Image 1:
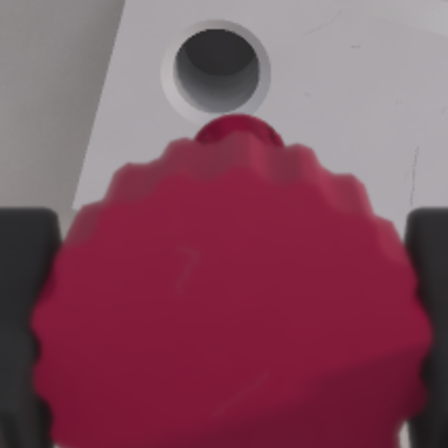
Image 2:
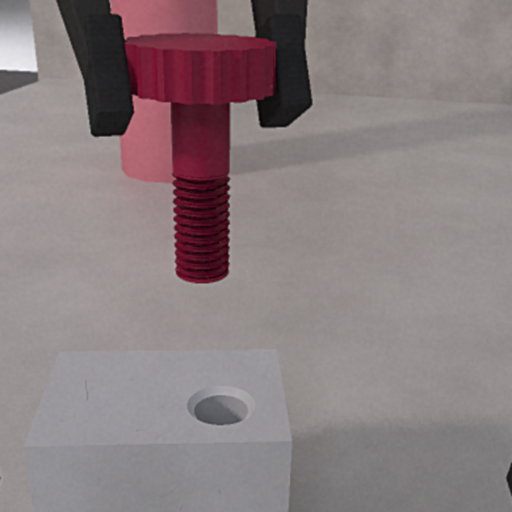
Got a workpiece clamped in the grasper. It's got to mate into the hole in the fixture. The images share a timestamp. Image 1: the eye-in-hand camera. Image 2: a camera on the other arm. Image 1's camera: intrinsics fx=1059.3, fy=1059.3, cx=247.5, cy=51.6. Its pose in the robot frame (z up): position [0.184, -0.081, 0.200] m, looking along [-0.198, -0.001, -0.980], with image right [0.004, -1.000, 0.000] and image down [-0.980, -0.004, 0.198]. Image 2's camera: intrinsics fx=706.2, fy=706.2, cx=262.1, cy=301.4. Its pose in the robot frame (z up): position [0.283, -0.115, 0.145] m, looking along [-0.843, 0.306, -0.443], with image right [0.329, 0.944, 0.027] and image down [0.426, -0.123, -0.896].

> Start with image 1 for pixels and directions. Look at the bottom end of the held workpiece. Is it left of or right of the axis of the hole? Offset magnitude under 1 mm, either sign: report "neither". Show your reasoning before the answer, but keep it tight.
Tip at (237,161), hole at (216,74)
Gap along the axis ≈ 33.2 mm
Pushed straight in, it lands at (239,93)
Its miss has a component of 23.5 px right
Scale that way ≈ 6.85 px/mm
Offset = 23.5 / 6.85 = 3.4 mm
Answer: Right

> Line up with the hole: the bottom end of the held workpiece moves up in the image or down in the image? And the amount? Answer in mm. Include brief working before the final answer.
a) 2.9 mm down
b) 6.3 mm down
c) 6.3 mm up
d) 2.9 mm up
Tip at (237,161), hole at (216,74)
Gap along the axis ≈ 33.2 mm
Pushed straight in, it lands at (239,93)
Its miss has a component of 19.4 px down in the image
Scale that way ≈ 6.68 px/mm
Offset = 19.4 / 6.68 = 2.9 mm
Answer: d
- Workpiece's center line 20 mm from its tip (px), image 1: (235,222)
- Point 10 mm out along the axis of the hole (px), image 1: (213,90)
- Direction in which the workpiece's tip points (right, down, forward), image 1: [0.00, -0.20, 0.98]
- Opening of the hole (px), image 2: (221,404)
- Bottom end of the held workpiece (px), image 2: (202,273)
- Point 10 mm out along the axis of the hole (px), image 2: (221,368)
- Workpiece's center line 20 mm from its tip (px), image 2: (201,183)
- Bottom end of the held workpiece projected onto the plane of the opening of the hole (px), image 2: (204,400)
